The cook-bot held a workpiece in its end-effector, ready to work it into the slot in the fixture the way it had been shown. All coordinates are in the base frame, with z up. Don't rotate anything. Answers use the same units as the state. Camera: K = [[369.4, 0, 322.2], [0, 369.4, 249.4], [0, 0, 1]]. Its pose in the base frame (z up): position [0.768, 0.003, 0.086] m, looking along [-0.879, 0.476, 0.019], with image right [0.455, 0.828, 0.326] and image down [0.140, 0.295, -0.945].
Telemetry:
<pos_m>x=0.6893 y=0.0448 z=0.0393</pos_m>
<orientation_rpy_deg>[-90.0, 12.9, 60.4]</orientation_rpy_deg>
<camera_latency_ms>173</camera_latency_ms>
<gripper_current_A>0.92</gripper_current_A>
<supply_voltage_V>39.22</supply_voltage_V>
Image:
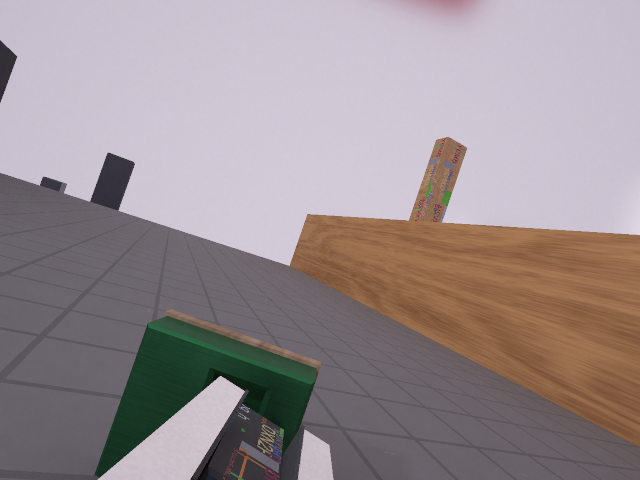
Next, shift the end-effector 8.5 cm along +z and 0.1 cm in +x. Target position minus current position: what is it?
x=0.0010 y=0.0000 z=0.0850
